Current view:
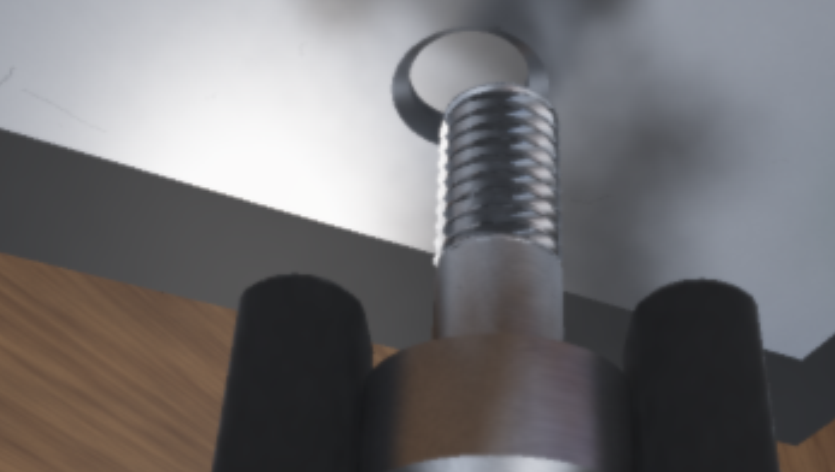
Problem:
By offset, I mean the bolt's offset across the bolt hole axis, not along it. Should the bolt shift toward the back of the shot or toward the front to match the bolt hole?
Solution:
Toward the front
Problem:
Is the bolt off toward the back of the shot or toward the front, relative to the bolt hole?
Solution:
Toward the back
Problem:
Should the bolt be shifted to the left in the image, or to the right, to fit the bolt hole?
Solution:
It should be shifted to the left.
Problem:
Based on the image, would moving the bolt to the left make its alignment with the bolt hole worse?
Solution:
No
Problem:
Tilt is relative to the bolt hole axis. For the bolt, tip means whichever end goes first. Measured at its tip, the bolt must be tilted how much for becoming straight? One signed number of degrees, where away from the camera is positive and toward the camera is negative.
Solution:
+7°
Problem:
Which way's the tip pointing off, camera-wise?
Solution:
Toward the camera.
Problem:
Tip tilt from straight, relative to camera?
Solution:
7° toward the camera.
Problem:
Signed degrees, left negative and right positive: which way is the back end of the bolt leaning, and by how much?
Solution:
-4°
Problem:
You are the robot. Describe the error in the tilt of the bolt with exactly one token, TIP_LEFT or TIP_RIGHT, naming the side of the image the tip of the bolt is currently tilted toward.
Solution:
TIP_RIGHT
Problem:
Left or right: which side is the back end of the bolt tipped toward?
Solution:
Left
